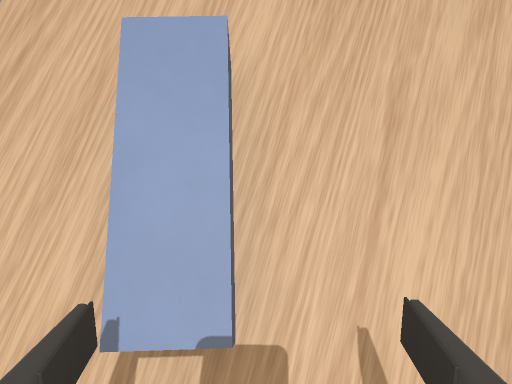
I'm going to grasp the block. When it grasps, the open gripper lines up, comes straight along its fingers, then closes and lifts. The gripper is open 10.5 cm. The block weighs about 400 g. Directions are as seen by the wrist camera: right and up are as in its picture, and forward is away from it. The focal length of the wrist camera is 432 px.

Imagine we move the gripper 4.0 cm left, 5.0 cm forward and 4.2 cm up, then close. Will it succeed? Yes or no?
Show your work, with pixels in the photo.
Open fingertips: (47, 199) and (278, 197)
Their height above the table: 5.0 cm
Way in: clear.
The fingers overlap it by 0.4 cm from their tips.
Width at the pads: 5.5 cm
Once gripped, the pads press on it head-on.
Weight: about 400 g
Center of mass: (178, 180)
The pads can hold that.
Answer: Yes

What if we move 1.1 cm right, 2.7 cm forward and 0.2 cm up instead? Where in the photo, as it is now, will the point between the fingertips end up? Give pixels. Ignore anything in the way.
(276, 297)

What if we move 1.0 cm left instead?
(221, 321)

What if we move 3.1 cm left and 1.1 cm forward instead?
(167, 312)

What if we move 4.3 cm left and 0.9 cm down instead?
(124, 347)

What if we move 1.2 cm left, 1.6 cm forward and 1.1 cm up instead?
(219, 279)

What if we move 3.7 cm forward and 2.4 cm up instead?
(251, 239)

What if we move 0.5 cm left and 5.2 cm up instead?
(235, 170)
